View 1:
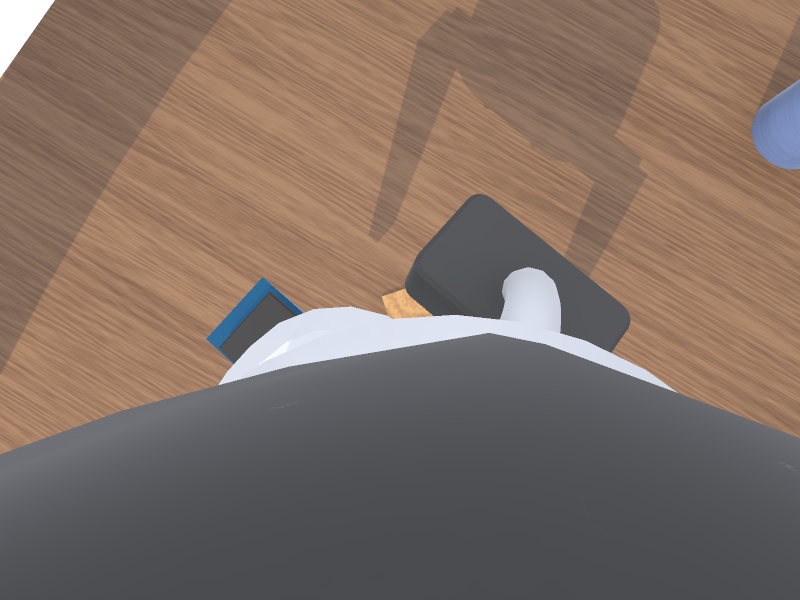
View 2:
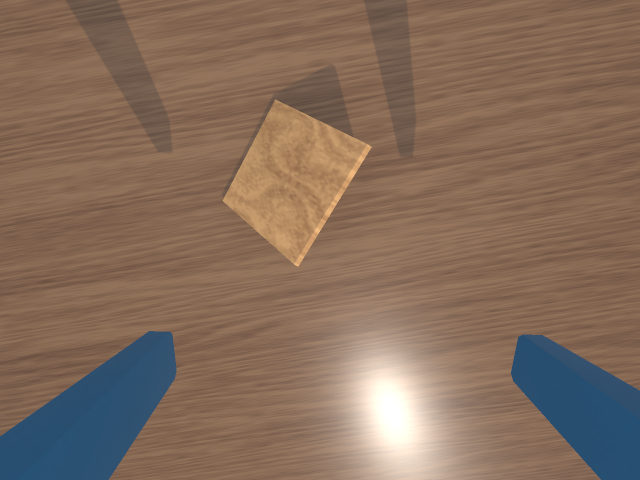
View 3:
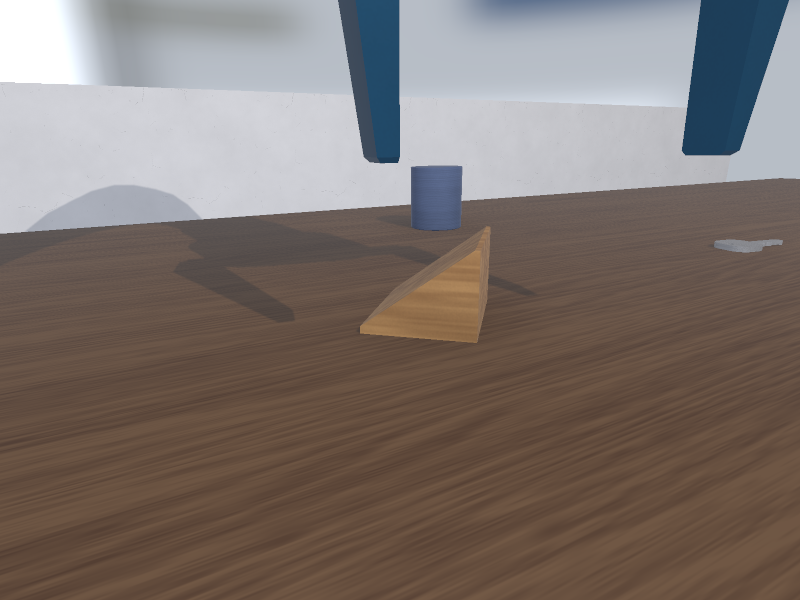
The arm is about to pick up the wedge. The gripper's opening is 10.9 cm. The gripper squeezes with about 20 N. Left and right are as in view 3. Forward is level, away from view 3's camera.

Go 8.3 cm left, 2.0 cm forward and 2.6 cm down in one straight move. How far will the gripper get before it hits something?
All the way
